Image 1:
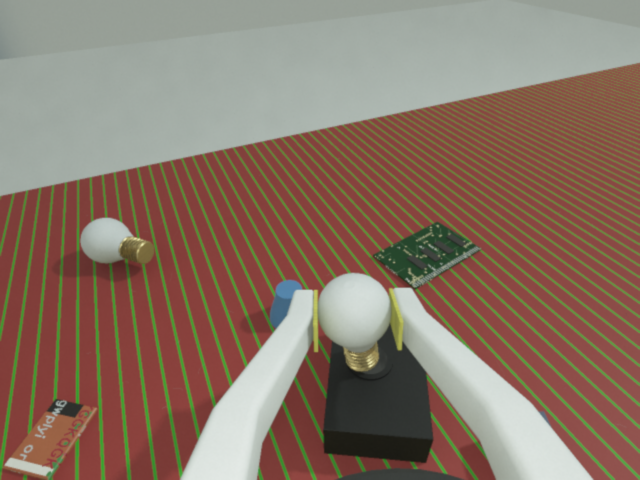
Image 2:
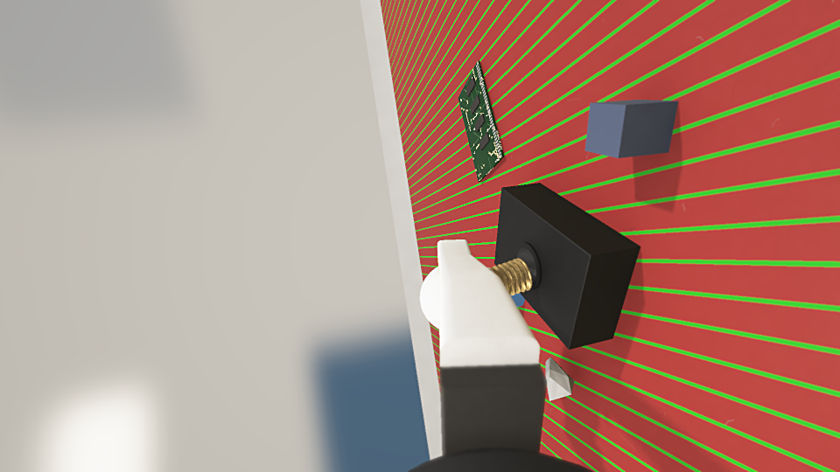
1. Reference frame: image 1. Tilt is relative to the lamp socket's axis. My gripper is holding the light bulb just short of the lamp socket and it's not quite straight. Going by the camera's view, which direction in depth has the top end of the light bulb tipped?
Toward the camera
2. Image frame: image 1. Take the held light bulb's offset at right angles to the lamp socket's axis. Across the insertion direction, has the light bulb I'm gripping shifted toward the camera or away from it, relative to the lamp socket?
It has shifted toward the camera.
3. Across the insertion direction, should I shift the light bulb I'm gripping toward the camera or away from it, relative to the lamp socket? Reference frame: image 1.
I should shift it away from the camera.
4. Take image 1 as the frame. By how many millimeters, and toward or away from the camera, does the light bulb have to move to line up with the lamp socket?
1.1 mm away from the camera.
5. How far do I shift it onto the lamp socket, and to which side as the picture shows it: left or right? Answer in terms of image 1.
3.6 mm to the right
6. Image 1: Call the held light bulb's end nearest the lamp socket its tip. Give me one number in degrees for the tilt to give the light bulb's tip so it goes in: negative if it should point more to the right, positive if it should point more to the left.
+8°
